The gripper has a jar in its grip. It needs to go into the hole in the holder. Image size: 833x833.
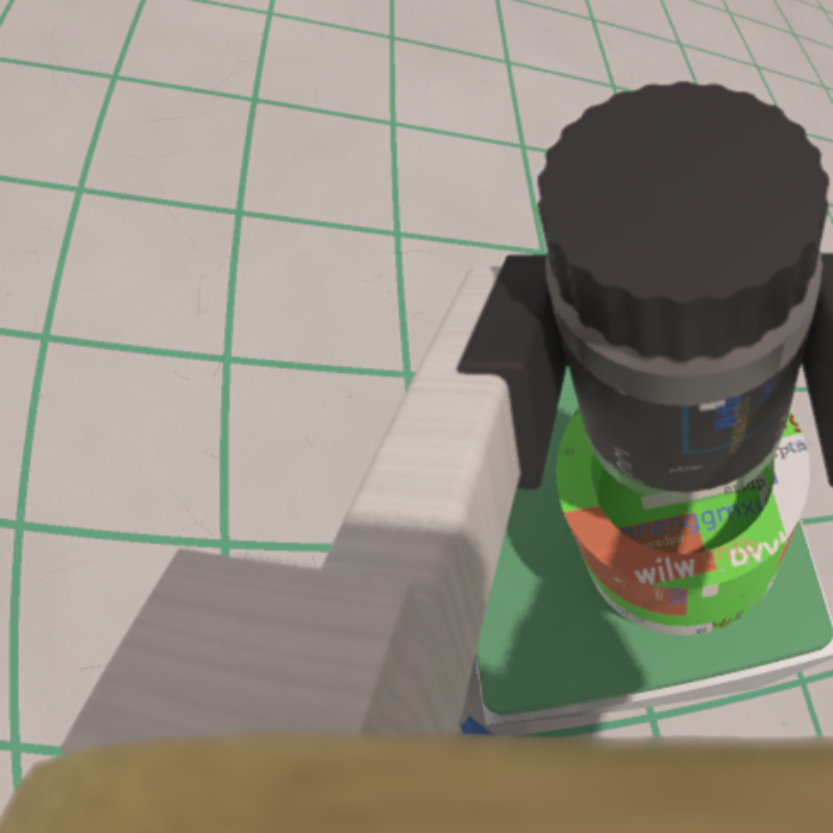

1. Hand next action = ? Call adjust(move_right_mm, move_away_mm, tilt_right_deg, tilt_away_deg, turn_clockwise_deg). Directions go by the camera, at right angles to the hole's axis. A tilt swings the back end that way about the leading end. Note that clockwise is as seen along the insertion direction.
adjust(-0.4, -0.5, 0, 0, 0)
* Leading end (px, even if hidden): (684, 411)
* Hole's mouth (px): (682, 466)
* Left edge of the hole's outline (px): (590, 465)
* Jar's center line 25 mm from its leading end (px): (684, 337)
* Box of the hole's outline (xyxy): [590, 385, 774, 553]
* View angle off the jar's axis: 25.6 deg
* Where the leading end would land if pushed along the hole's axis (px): (685, 463)
